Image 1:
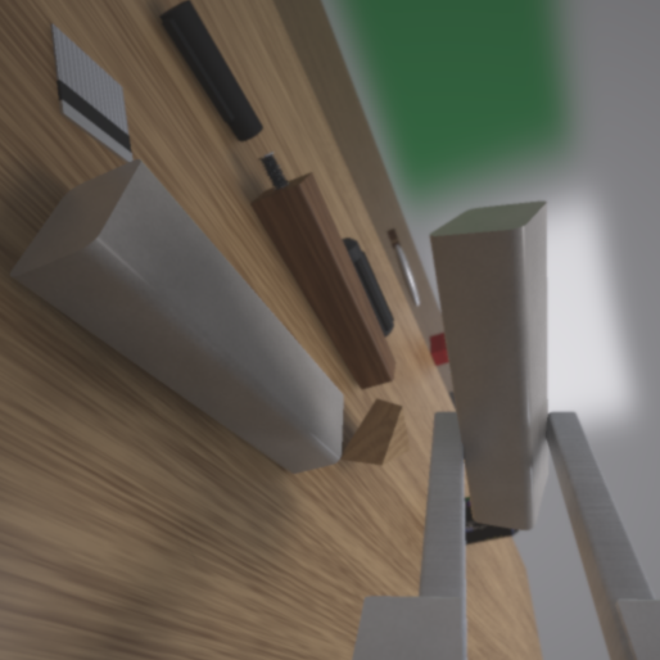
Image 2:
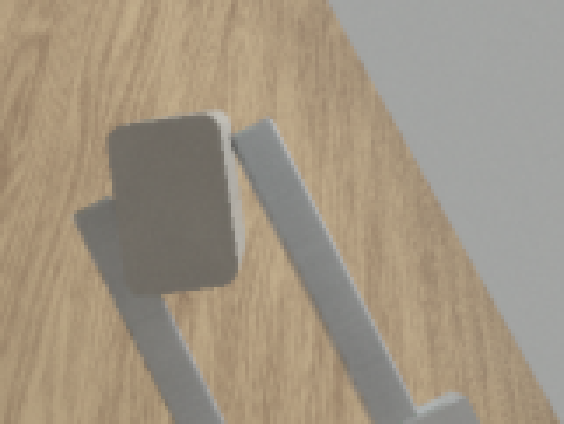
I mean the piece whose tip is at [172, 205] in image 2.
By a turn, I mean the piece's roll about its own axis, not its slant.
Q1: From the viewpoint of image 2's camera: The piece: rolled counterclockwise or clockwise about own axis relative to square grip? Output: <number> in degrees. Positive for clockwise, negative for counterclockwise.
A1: 19

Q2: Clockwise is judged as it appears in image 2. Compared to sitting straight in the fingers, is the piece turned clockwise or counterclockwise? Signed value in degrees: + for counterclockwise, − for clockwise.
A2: -19
